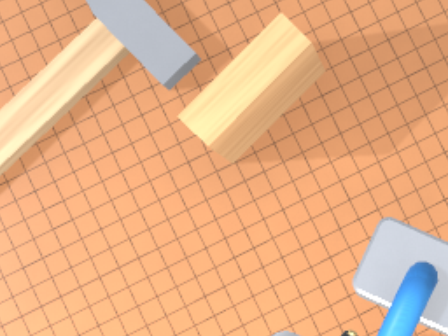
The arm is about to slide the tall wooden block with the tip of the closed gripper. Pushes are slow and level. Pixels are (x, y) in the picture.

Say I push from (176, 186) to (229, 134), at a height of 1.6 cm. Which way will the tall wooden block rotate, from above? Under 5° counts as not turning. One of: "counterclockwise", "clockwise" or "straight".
straight
